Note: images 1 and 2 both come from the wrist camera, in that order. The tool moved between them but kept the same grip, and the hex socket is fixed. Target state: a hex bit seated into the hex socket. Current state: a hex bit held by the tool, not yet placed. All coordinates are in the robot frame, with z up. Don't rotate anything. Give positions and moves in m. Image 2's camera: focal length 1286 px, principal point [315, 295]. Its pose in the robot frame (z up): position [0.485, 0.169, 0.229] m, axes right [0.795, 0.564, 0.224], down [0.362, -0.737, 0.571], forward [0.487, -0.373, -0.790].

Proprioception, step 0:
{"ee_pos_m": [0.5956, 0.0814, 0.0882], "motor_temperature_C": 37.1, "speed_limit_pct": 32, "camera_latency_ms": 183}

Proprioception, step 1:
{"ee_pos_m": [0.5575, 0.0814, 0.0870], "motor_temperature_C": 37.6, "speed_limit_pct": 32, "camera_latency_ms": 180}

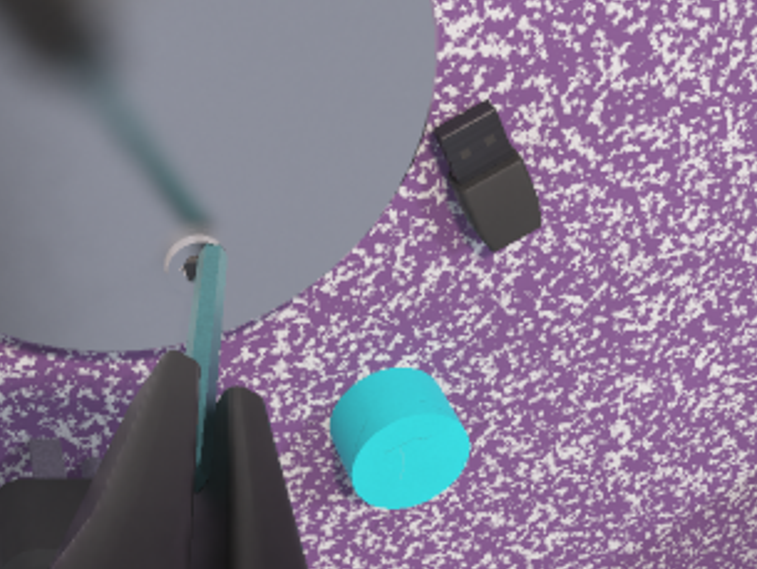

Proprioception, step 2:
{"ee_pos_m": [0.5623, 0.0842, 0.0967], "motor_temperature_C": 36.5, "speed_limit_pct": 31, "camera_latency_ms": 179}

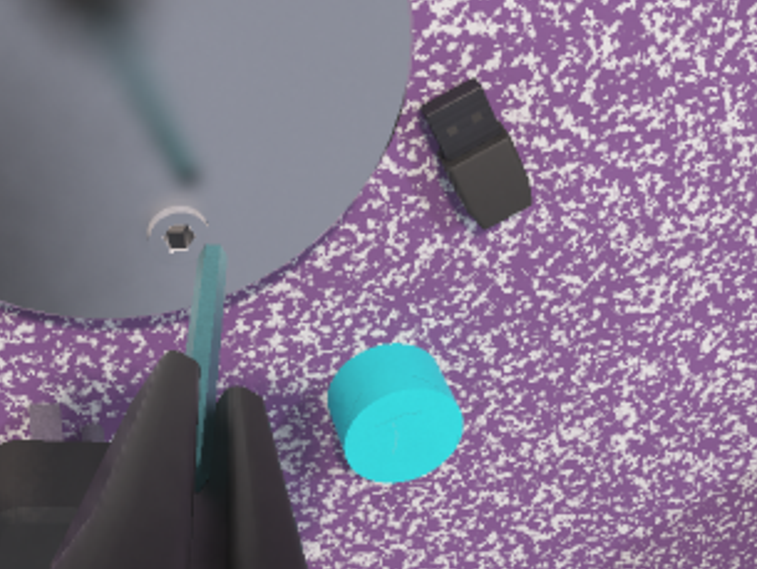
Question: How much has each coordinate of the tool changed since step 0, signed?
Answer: [-0.0333, 0.0028, 0.0085]
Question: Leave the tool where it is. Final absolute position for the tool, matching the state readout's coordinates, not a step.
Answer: [0.5623, 0.0842, 0.0967]
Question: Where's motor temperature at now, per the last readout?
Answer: 36.5 C
